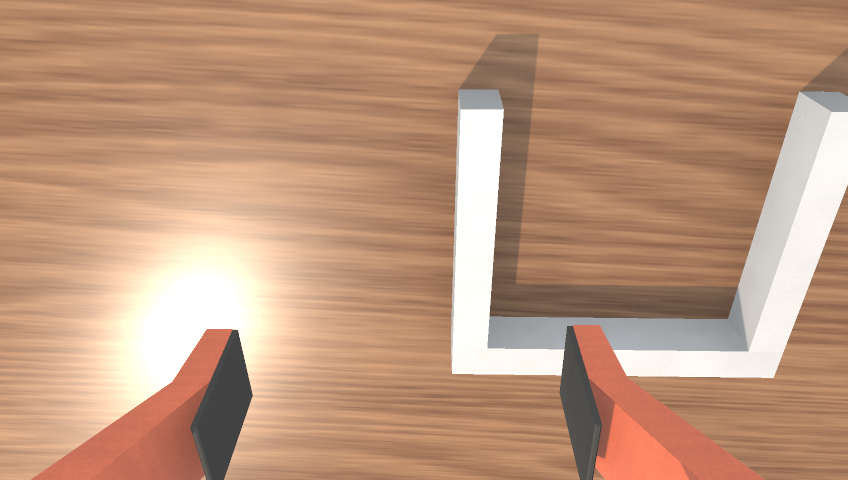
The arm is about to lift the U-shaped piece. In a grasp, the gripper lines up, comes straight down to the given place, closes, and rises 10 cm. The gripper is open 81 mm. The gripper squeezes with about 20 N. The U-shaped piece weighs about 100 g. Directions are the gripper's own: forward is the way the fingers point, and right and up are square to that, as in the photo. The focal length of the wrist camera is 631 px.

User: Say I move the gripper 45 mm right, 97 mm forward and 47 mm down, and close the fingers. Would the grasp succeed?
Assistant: Yes.

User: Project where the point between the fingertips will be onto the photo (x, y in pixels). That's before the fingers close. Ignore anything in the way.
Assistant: (524, 289)

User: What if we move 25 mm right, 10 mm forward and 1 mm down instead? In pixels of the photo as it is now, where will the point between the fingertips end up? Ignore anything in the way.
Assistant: (497, 337)

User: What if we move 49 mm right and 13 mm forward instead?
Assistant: (587, 327)

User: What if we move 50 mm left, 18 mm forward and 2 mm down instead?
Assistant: (230, 324)

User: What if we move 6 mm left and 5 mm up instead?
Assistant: (378, 345)

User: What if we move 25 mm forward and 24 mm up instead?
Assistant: (403, 232)

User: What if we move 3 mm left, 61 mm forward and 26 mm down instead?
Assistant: (404, 302)

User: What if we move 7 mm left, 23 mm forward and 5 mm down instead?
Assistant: (384, 320)

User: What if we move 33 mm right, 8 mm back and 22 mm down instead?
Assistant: (531, 445)
